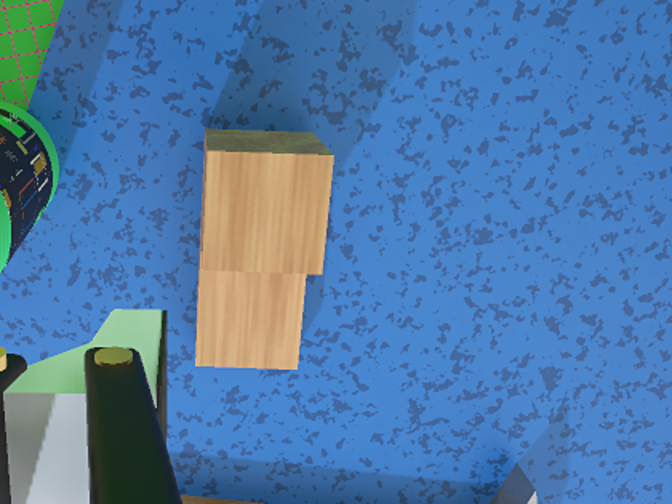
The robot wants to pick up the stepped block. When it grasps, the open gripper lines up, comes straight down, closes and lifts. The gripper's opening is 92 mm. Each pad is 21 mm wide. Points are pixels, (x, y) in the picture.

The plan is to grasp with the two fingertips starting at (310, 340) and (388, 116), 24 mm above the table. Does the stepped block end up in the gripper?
No
